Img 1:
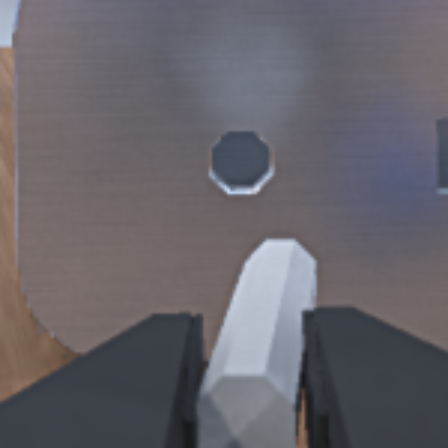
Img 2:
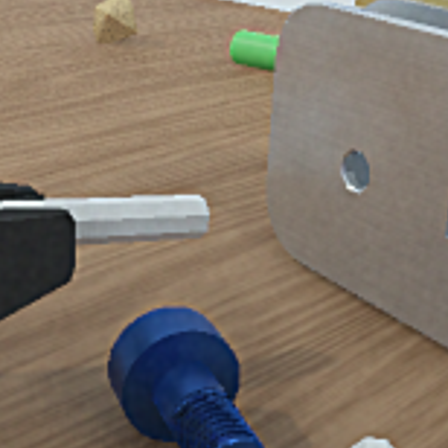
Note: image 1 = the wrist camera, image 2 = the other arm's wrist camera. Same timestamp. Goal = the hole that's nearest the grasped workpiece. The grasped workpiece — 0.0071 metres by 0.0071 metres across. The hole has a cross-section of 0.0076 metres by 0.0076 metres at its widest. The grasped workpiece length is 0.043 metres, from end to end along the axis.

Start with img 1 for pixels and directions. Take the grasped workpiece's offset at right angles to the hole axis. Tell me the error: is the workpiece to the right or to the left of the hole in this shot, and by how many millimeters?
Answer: To the right, 3.9 millimeters

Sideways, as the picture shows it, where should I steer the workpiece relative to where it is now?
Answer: Further left

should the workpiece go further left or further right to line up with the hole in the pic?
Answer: further left

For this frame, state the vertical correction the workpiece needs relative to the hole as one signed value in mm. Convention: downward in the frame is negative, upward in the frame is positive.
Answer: +2.0 mm

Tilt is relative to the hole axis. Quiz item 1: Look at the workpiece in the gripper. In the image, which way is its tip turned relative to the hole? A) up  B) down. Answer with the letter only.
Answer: B

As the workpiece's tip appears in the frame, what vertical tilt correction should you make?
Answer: Tip tilted up

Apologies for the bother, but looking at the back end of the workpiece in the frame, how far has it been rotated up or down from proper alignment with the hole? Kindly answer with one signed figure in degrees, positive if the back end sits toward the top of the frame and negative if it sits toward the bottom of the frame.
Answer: +4.9°

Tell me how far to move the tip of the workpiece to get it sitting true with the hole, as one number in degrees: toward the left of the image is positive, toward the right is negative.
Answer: 5.2°
